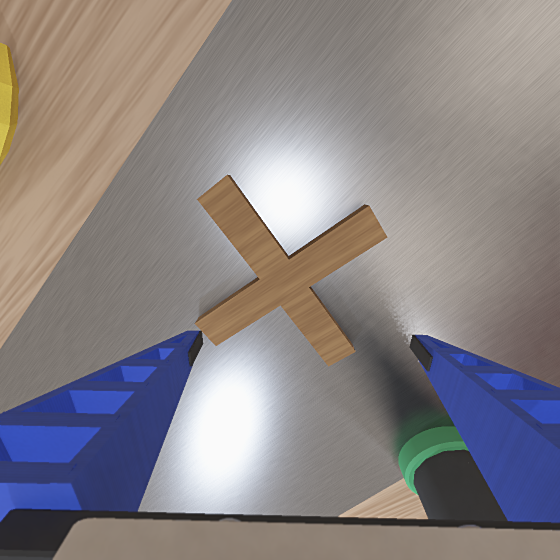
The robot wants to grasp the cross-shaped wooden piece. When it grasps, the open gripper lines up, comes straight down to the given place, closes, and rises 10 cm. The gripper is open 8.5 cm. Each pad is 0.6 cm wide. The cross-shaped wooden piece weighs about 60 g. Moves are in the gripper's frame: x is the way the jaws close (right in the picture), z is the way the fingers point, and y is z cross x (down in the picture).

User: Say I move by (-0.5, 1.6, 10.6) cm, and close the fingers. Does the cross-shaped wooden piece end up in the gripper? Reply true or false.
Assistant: true

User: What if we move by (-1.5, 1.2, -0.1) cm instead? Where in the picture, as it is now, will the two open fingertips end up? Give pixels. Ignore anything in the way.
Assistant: (169, 361) and (370, 365)
